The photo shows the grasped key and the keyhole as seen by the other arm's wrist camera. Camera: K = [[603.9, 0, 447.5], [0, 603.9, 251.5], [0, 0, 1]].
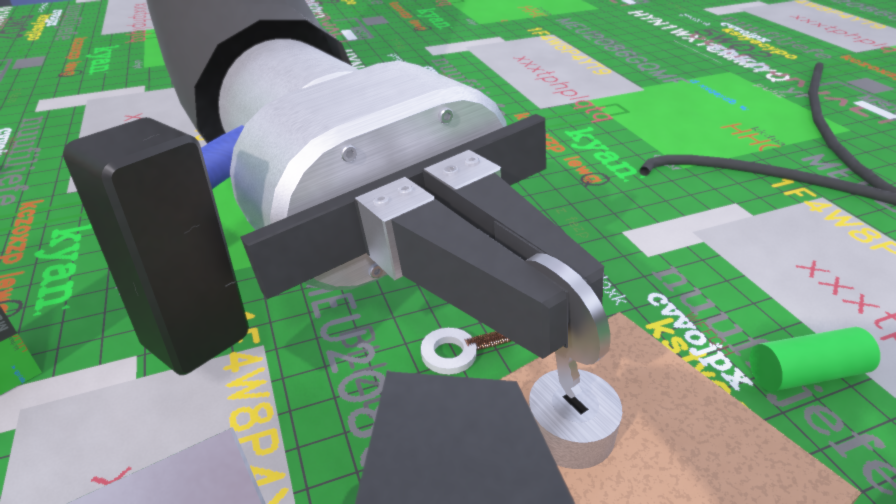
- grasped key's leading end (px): (571, 393)
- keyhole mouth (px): (575, 403)
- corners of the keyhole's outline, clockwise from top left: (561, 396), (569, 391), (589, 409), (580, 415)
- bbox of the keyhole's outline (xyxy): [561, 391, 589, 415]
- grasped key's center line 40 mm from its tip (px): (559, 287)
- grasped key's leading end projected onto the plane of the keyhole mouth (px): (570, 400)
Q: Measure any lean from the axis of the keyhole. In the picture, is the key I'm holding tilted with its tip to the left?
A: No
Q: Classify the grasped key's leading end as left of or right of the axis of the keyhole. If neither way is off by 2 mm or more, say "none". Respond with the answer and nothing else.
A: none
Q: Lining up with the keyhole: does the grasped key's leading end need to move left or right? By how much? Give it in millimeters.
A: right, 1.4 mm
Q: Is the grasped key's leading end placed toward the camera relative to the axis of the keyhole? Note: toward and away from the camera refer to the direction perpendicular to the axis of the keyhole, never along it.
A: no
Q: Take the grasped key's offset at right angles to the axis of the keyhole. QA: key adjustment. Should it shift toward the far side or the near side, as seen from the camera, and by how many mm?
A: Near side, 0.7 mm
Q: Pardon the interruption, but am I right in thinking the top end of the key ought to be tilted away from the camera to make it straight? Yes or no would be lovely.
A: Yes
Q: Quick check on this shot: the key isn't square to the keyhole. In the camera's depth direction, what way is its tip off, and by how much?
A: Away from the camera, 5°
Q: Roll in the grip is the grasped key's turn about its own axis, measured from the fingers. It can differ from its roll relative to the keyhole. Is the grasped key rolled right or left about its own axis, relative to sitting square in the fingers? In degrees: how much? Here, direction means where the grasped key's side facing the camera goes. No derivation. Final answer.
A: 0°
